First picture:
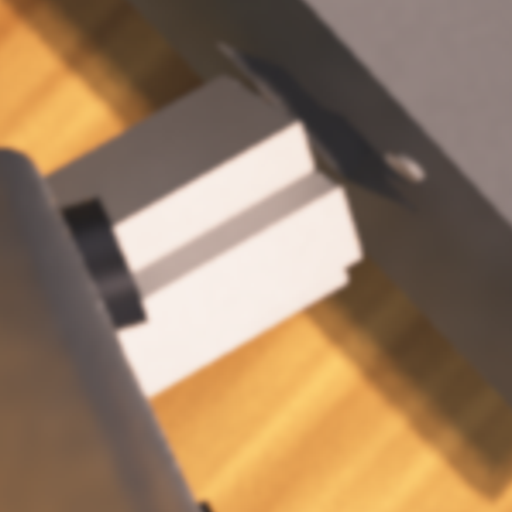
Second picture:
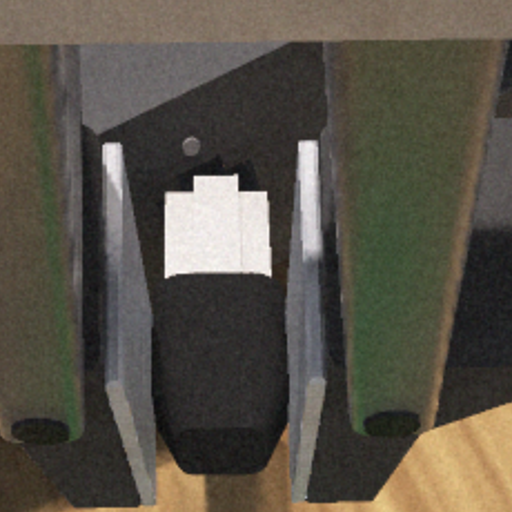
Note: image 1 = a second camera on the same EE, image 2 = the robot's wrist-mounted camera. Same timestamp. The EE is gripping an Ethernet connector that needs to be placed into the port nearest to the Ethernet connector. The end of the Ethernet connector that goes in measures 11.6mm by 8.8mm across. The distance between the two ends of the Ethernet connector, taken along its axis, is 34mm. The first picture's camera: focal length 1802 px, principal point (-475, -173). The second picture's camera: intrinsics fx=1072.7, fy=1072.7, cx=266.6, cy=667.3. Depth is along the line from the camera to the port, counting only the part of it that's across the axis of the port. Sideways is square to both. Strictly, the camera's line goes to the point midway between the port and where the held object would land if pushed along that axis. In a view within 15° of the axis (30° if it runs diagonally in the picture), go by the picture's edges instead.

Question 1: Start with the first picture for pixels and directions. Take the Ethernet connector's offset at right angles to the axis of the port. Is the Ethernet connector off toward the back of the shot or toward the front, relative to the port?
Toward the front

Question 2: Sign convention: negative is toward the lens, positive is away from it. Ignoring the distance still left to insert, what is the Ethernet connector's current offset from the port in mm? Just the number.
-1

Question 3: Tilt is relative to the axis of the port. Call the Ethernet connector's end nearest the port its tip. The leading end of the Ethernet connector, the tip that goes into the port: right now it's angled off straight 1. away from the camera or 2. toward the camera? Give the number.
1

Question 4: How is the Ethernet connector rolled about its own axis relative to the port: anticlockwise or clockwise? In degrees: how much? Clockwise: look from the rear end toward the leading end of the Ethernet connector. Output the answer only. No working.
14° clockwise
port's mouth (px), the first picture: (315, 125)
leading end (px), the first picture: (288, 175)
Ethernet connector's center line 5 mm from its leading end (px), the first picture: (215, 217)
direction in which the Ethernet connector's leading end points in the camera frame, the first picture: [0.88, -0.46, 0.11]
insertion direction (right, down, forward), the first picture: [0.71, -0.71, 0.05]
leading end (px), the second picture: (217, 213)
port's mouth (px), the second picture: (211, 205)
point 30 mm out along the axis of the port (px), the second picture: (299, 381)
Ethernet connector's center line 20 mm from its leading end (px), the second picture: (219, 346)
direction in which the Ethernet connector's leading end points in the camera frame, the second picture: [-0.03, -0.90, 0.43]
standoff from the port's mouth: 4 mm
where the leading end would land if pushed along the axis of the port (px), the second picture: (207, 194)
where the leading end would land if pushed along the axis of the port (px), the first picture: (330, 131)
